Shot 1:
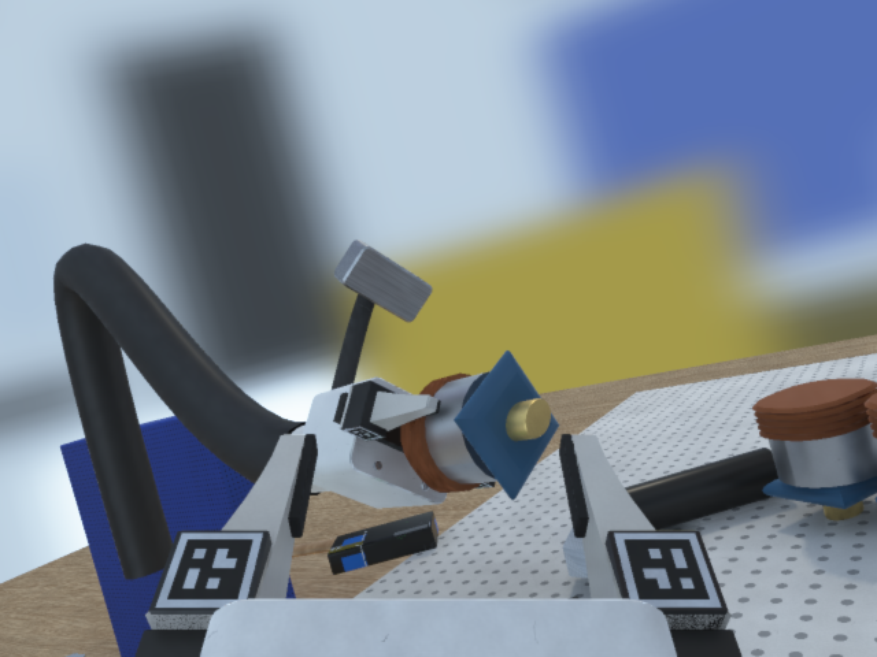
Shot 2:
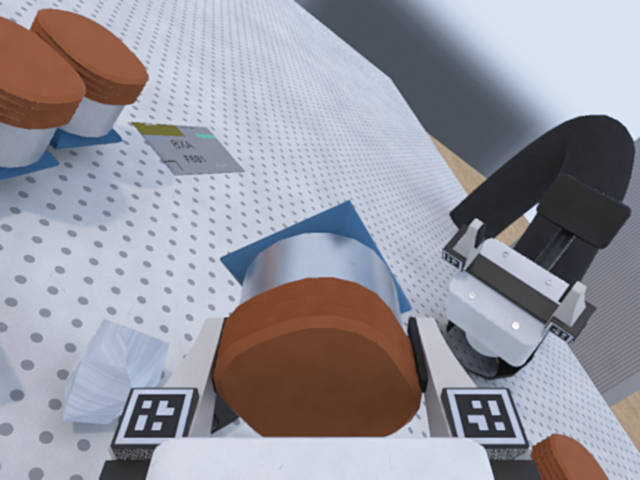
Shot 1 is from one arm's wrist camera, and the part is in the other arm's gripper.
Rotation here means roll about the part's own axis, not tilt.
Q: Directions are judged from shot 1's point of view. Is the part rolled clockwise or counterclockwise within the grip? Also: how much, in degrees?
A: Clockwise, 28.0°
